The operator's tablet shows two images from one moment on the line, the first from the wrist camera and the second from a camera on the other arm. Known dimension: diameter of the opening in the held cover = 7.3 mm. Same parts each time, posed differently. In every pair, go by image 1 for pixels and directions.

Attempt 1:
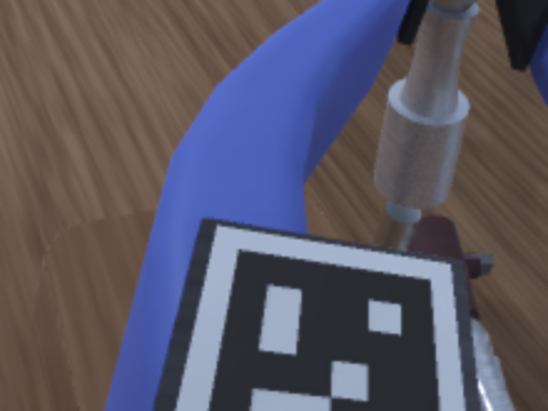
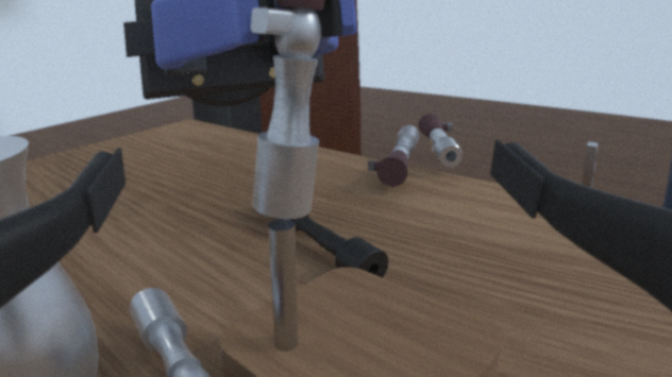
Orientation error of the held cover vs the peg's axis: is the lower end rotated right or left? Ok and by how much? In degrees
right, 8°
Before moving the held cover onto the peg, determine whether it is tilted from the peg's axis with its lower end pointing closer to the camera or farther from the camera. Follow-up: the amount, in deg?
farther, 3°
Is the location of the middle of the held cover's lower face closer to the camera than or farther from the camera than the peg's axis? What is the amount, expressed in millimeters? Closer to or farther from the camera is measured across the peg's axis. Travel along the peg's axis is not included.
farther, 1.3 mm

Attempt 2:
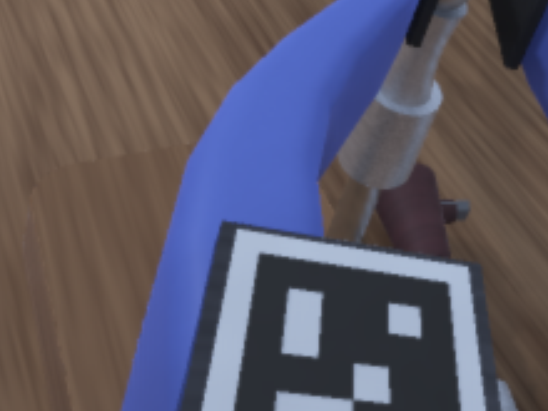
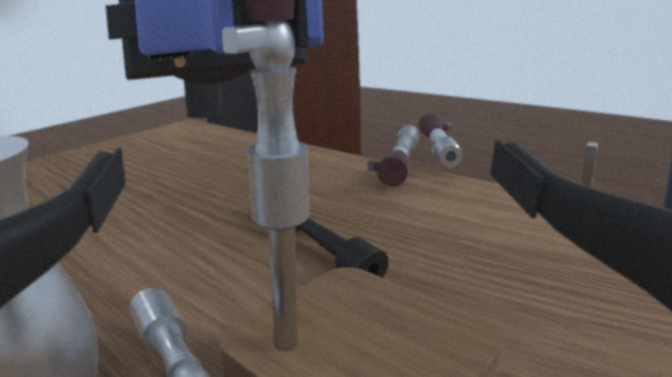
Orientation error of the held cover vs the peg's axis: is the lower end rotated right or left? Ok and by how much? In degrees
0°
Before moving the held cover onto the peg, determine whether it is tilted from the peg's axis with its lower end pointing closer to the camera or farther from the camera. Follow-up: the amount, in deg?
0°
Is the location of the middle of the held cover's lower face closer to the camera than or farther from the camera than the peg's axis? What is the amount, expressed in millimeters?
0.0 mm
